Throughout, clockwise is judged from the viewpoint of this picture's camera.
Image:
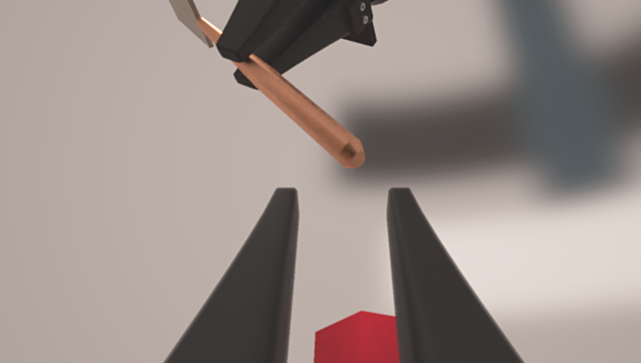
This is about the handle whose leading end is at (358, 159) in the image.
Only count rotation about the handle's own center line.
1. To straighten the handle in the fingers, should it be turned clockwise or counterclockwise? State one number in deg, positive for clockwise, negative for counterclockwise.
-6
